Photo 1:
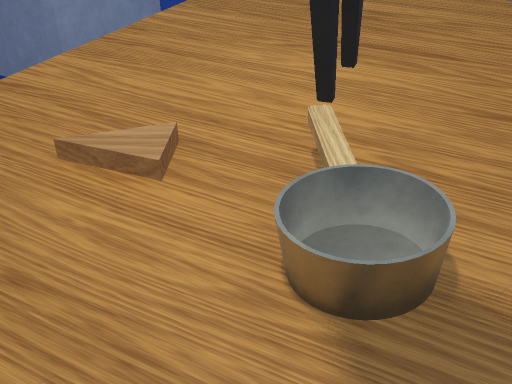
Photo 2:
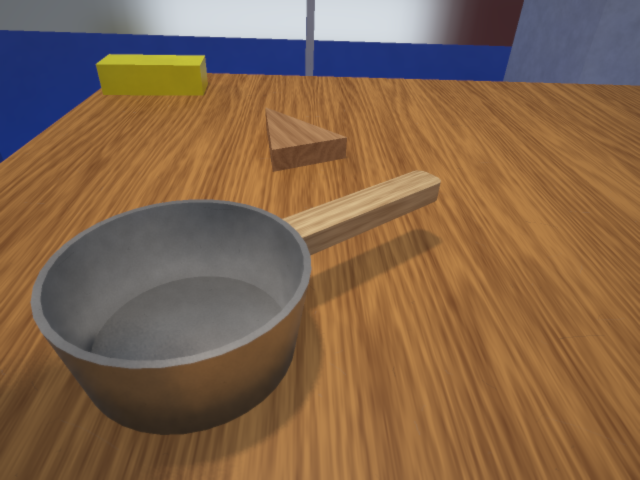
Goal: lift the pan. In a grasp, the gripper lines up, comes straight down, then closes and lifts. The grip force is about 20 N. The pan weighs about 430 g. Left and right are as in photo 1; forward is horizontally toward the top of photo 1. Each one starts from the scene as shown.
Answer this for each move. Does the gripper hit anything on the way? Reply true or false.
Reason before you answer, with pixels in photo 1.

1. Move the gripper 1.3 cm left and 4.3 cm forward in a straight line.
Path of the gripper's tip: [337, 82] to [306, 54]
Height above the table: 16.8 cm to 16.8 cm
Nothing is in the way.
Answer: false

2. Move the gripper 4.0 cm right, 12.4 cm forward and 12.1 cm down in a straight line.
Path of the gripper's tip: [337, 82] to [367, 165]
Height above the table: 16.8 cm to 4.7 cm
Nothing is in the way.
Answer: false
